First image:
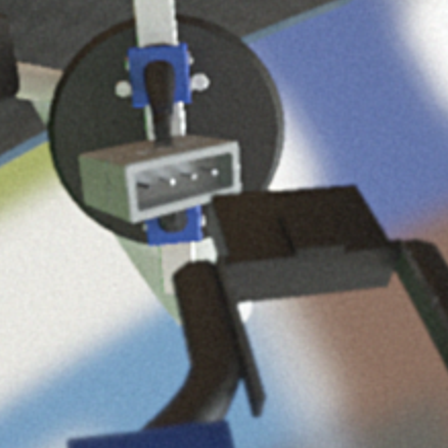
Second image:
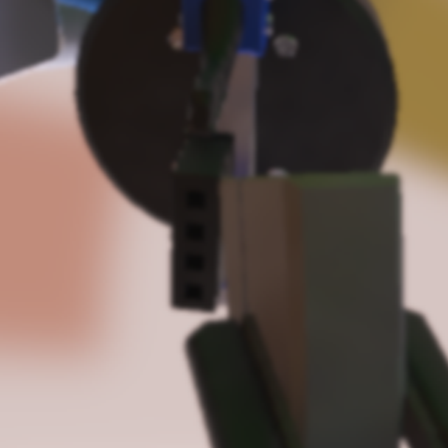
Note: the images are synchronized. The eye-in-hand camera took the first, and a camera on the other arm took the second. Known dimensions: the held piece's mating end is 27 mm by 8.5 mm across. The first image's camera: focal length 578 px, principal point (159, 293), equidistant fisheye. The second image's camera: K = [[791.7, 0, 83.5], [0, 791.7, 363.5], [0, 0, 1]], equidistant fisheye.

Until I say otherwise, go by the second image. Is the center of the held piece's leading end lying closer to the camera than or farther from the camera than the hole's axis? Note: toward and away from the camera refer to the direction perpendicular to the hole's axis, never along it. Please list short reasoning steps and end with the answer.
The second image: leading end at (194, 247), hole at (274, 300)
The first image: leading end at (283, 206), hole at (187, 180)
Let g be the gap along the axis, d the offset away from the second image's camera, and s the offset downward in the second image
s ≈ -3.4 mm
In the second image it looks 15.7 mm out along the axis: 0.36 g - 0.93 d - 0.04 s = 15.7
In the first image it looks 17.4 mm out along the axis: 0.6 g + 0.57 d + 0.56 s = 17.4
Solving: g = 35.1 mm, d = -3.1 mm
Answer: Closer

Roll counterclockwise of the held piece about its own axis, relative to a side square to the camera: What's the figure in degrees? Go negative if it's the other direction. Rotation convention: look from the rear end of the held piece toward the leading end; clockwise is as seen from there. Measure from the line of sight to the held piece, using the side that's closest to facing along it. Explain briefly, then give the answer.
Across its leading end, its midline runs from (169, 244) to (219, 250)
Square to the camera, that would run from (170, 239) to (218, 255)
So it's rolled about 14° clockwise
Answer: -14

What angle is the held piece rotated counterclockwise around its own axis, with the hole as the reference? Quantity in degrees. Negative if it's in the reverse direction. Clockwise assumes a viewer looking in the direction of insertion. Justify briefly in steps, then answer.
Across its leading end, its midline runs from (169, 244) to (219, 250)
Matched to the hole, that would run from (169, 246) to (219, 248)
So it's rolled about 4° counterclockwise
Answer: 4

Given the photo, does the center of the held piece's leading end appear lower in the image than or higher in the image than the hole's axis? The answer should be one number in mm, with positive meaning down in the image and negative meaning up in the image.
-3.4

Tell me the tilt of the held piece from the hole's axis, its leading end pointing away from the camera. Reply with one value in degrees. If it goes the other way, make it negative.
-13

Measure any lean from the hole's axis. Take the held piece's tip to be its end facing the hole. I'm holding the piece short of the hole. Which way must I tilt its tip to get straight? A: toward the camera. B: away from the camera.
B

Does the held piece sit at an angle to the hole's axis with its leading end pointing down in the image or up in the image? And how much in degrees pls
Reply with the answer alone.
Down, 32°

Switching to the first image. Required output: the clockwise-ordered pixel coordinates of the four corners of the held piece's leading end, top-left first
(209, 192), (357, 182), (348, 219), (207, 231)

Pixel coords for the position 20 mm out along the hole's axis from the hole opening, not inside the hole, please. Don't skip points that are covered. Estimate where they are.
(245, 195)

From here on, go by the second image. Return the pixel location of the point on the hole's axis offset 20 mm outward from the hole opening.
(230, 282)

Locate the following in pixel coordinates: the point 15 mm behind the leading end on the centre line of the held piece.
(207, 206)

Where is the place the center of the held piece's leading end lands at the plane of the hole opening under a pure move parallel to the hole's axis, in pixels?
(261, 267)

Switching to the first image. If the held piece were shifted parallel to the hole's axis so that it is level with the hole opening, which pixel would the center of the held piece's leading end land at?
(171, 177)

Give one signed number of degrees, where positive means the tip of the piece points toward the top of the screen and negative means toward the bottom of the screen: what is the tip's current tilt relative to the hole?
31
